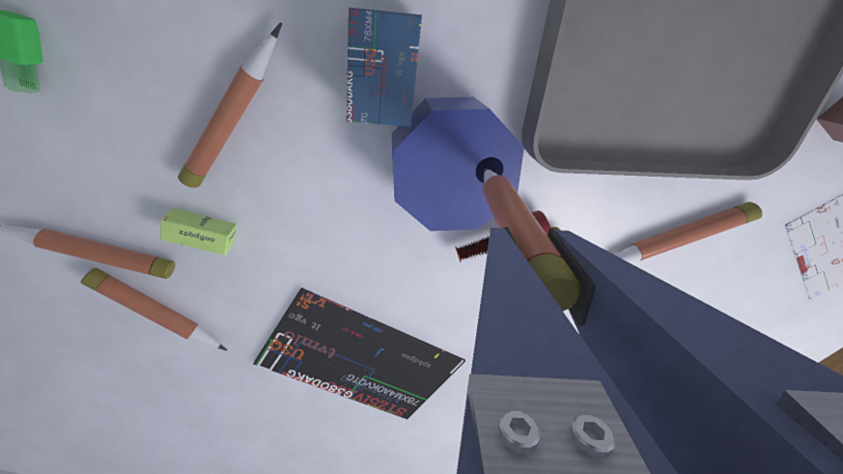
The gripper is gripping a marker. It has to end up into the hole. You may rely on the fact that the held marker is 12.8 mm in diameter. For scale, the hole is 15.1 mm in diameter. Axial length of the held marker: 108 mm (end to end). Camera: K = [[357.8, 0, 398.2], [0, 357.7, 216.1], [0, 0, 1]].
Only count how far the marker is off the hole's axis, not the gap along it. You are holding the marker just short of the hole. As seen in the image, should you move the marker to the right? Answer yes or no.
Yes
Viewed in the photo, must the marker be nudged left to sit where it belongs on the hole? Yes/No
No
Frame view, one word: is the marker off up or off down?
up
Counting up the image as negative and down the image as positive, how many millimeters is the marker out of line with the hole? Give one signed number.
-1 mm
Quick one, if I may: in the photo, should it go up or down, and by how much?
Down, 1 mm
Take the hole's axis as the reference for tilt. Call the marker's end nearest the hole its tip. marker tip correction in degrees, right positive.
-5
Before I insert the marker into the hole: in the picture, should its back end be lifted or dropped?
Dropped
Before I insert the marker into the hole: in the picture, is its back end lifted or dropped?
Lifted
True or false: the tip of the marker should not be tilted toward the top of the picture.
False
